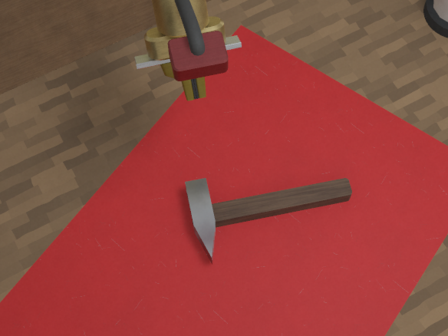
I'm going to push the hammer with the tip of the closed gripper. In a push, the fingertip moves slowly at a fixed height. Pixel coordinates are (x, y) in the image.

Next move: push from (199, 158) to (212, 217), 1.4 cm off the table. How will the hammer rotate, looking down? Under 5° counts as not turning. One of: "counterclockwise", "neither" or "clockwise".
neither
